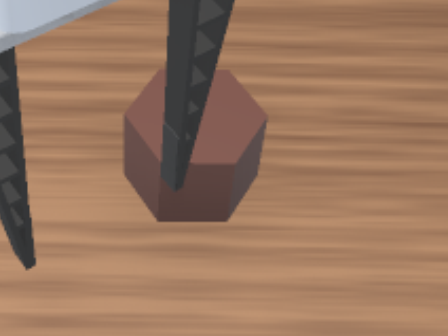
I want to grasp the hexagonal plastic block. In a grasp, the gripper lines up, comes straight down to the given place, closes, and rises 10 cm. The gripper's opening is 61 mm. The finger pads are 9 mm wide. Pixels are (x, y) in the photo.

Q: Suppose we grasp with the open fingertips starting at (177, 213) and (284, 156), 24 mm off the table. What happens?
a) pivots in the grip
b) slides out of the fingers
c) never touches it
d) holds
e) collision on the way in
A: b
